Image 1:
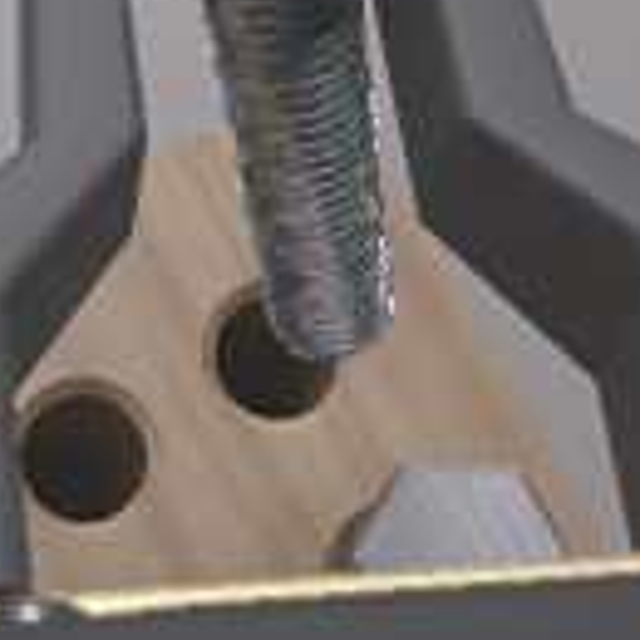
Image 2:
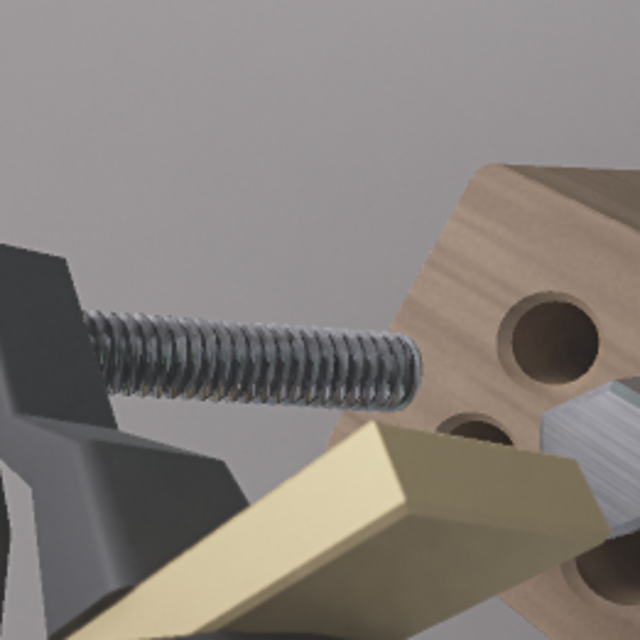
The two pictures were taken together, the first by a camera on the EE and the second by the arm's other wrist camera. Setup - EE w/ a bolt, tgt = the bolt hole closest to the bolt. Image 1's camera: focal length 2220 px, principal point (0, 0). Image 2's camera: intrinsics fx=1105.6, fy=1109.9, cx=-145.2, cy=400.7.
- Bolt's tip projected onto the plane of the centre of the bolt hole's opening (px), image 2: (544, 357)
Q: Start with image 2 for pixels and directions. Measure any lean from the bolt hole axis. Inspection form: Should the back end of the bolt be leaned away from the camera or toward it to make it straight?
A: The back end should be leaned 19° toward the camera.
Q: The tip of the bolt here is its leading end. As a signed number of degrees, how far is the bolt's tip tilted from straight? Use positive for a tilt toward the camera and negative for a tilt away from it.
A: +19°
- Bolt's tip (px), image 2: (398, 373)
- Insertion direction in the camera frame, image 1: [-0.05, 0.31, 0.95]
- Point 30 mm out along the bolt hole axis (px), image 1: (343, 293)
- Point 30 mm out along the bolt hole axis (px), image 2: (411, 356)
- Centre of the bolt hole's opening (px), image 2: (548, 343)
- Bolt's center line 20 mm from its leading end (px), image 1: (310, 180)
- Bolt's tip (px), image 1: (330, 307)
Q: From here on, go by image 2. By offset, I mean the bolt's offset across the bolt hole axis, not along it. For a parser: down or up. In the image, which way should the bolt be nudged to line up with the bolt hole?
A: up
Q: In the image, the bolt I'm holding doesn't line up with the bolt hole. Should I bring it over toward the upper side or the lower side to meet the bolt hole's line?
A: upper
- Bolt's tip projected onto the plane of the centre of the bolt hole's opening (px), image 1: (264, 370)
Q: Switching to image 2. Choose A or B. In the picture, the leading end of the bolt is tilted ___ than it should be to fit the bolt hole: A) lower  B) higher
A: A
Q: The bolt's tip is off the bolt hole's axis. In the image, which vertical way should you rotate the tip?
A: Up
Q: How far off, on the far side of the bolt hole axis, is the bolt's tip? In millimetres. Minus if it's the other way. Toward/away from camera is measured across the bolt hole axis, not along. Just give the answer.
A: 0.7
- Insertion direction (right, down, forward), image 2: [0.87, -0.08, 0.49]
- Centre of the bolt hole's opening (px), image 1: (278, 355)
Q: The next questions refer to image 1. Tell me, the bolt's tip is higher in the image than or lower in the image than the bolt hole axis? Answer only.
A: Lower
